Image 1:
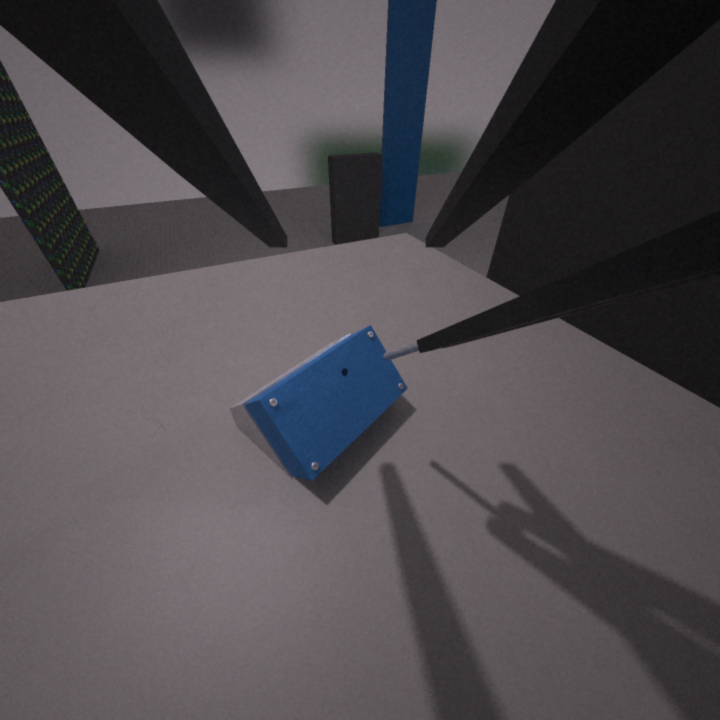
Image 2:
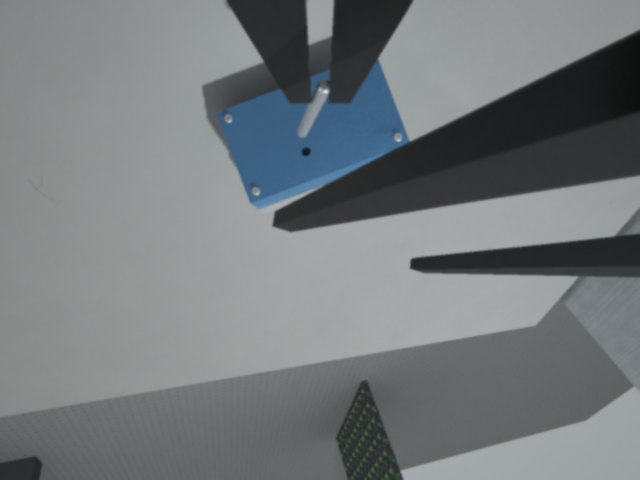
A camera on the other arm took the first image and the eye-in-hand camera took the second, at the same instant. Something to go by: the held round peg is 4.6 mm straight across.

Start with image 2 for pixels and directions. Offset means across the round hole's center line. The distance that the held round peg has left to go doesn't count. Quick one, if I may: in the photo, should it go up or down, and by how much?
Up, 1 mm
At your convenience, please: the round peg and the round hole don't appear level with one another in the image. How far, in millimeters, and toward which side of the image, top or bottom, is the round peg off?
Toward the bottom, 1 mm
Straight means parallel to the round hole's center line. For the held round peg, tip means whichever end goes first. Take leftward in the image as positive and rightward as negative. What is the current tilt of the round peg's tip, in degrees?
10°
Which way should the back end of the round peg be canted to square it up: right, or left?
It should be canted left.
